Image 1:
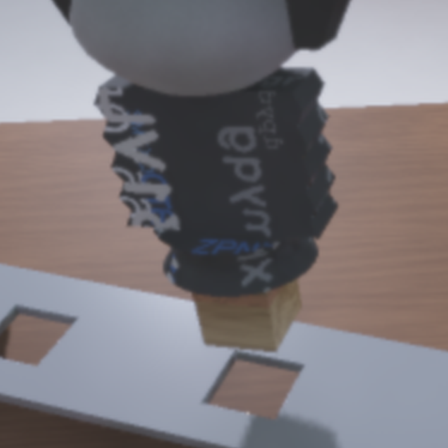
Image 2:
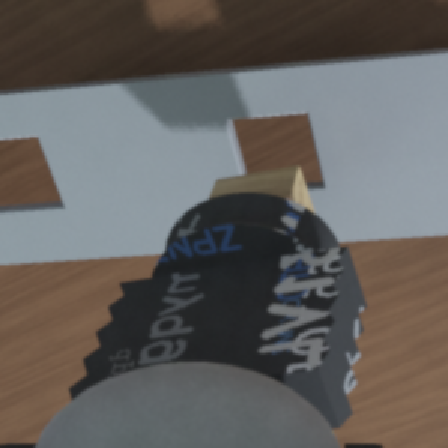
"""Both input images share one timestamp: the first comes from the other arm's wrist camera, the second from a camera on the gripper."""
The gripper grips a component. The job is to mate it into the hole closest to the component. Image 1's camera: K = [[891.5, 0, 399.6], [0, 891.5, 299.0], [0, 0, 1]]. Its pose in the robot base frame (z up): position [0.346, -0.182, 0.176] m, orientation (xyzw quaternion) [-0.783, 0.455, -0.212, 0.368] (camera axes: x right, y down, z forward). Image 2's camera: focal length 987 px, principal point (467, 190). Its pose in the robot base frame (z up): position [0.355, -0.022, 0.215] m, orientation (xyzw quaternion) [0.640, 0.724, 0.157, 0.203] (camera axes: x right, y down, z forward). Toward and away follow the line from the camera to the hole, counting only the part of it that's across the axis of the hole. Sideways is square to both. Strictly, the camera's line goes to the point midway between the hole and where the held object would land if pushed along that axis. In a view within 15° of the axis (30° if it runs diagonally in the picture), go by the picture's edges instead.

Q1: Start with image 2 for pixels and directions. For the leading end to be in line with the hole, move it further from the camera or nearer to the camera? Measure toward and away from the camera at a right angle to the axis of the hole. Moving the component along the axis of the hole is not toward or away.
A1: Nearer
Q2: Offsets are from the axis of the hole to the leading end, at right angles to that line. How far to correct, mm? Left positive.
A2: 4.5 mm
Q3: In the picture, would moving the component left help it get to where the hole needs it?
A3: Yes
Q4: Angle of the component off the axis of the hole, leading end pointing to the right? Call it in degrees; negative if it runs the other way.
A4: -6
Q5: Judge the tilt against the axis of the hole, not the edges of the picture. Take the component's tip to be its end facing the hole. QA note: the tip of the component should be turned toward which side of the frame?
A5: Right
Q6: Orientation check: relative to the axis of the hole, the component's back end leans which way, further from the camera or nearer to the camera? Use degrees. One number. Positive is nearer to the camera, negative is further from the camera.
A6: 0
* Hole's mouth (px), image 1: (254, 383)
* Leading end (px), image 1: (254, 327)
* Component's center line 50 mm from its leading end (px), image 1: (217, 135)
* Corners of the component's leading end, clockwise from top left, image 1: (234, 304), (300, 310), (276, 352), (206, 345)
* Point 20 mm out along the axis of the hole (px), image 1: (245, 322)
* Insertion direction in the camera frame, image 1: [0.00, 0.77, 0.64]
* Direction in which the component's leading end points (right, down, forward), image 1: [0.06, 0.82, 0.56]
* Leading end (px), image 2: (271, 205)
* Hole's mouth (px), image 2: (275, 154)
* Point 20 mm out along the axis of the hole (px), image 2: (250, 197)
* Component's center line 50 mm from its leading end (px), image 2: (223, 363)
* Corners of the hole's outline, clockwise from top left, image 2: (226, 120), (306, 113), (323, 187), (246, 193)
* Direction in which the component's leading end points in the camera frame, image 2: [0.00, -0.54, 0.84]
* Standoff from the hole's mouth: 13.0 mm
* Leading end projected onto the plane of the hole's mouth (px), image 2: (286, 177)
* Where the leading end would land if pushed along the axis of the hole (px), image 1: (260, 366)
